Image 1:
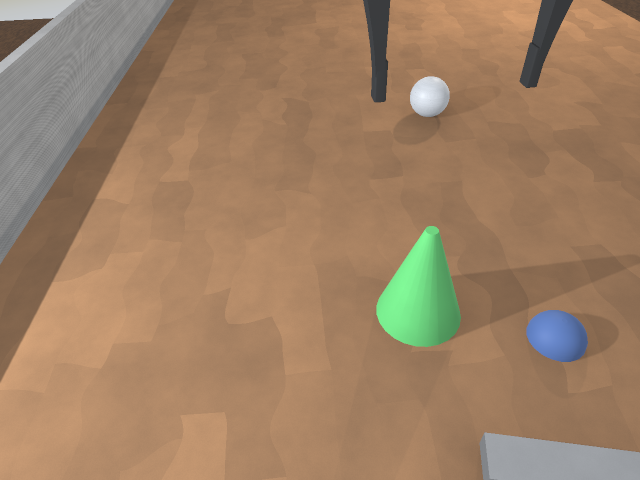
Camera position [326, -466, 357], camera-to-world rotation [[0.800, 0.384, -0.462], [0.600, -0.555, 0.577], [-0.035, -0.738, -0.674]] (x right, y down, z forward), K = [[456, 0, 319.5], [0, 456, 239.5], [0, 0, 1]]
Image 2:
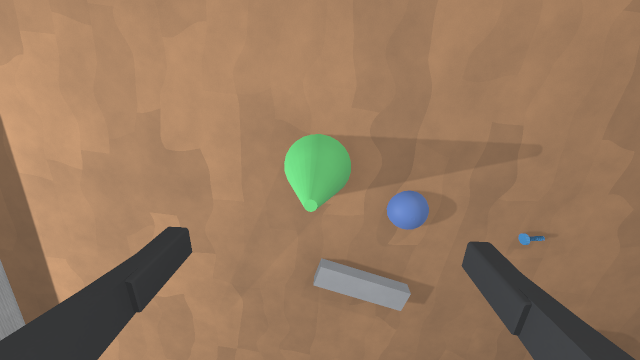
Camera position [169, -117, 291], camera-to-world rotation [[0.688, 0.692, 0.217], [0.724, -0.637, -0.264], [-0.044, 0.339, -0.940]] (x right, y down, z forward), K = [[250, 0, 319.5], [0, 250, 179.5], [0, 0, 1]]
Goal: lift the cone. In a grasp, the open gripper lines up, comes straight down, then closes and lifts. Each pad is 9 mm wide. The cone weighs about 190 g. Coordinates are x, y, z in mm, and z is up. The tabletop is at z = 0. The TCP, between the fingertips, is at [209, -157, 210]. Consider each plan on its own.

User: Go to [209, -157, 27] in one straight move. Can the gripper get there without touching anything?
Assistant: Yes

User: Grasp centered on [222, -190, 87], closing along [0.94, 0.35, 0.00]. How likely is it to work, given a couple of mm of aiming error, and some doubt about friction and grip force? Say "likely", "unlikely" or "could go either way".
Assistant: likely

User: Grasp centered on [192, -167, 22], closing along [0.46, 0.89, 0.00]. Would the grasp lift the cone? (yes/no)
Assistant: no

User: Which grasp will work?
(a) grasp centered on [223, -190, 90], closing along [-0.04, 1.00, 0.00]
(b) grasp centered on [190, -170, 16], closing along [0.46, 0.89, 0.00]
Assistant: (a)

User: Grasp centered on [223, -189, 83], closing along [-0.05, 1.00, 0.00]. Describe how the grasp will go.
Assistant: It's held firmly, and lifts cleanly.

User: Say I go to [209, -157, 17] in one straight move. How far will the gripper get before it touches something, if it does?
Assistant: All the way

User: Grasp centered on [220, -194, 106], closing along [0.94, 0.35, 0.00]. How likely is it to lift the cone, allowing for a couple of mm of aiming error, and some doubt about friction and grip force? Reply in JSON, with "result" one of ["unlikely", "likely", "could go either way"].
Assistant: {"result": "could go either way"}

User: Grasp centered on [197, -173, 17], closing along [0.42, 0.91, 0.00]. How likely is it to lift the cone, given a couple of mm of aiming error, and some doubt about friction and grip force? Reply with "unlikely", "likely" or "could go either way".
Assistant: unlikely

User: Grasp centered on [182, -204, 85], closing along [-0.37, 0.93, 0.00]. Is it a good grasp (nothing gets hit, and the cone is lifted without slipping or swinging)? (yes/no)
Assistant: no

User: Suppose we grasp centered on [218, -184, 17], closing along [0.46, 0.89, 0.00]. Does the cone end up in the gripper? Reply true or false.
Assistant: true

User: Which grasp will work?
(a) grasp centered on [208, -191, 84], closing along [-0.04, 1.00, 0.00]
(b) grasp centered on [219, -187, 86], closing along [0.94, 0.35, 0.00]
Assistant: (b)

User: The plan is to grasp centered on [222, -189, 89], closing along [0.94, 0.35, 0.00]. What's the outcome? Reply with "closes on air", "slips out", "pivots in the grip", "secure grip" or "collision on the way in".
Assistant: secure grip
